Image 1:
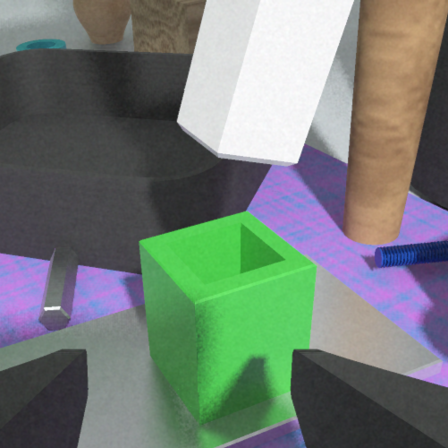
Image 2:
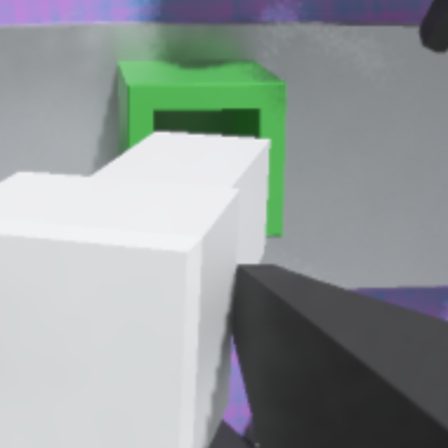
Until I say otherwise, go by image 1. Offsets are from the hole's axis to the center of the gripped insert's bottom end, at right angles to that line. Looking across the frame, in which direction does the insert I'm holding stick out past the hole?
To the right.
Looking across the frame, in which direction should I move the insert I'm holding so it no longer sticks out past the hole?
To the left.
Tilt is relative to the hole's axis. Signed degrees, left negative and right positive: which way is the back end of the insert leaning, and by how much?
+17°
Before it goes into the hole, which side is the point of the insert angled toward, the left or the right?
It's angled toward the left.
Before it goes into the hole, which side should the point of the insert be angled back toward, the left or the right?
It should be angled back toward the right.
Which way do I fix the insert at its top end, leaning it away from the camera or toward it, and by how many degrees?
Toward the camera, 9°
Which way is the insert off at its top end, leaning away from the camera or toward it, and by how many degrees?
Away from the camera, 9°
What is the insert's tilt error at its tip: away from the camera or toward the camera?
The tip is off by 9° toward the camera.
